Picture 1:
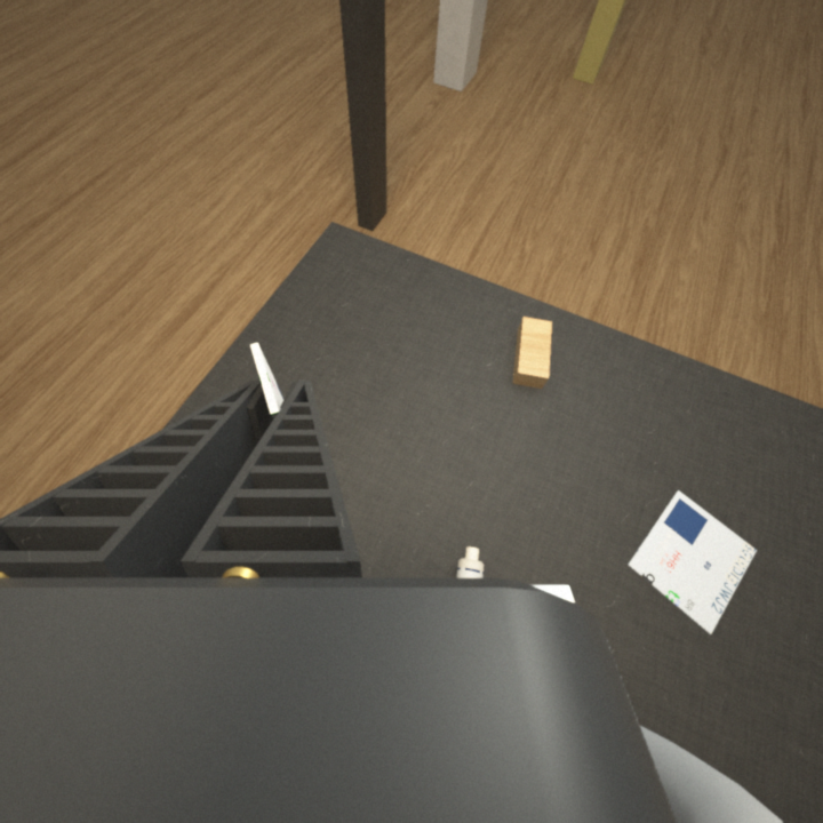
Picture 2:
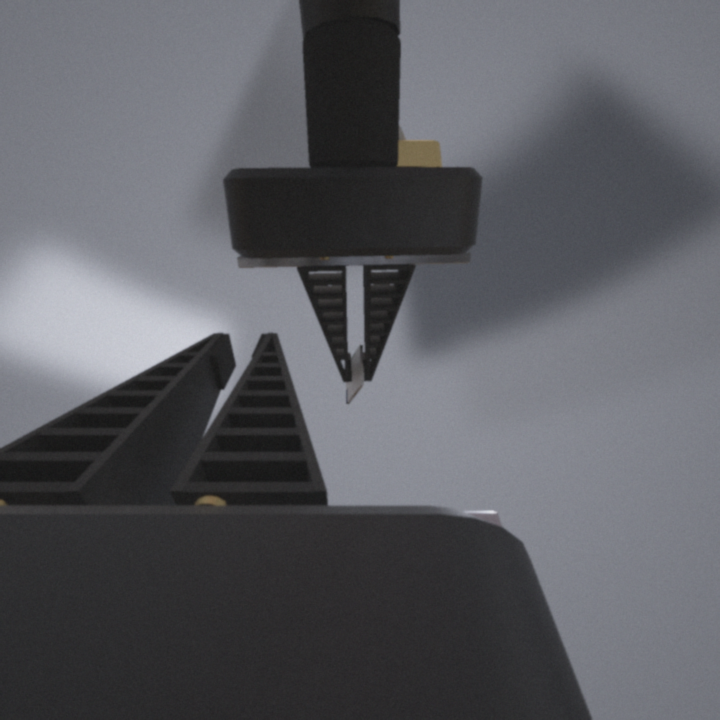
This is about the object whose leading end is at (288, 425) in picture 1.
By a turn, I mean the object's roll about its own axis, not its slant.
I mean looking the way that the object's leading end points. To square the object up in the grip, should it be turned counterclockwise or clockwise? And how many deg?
clockwise, 22 degrees
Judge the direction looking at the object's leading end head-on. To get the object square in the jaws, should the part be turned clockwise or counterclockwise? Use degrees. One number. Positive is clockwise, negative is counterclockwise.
-22
